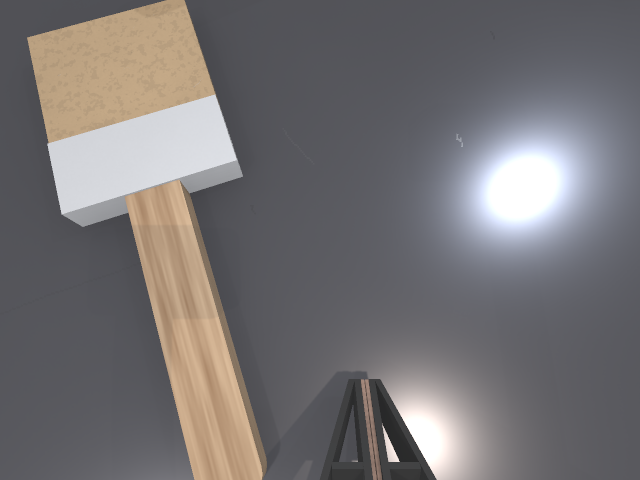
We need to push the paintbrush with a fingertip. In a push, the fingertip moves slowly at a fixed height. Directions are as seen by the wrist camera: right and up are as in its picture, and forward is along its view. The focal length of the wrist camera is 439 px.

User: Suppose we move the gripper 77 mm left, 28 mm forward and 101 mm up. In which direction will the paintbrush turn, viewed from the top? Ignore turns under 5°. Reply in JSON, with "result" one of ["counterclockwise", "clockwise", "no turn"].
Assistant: {"result": "counterclockwise"}

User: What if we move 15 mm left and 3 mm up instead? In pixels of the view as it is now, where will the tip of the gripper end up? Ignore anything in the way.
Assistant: [311, 381]

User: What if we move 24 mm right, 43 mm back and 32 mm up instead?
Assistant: [507, 300]
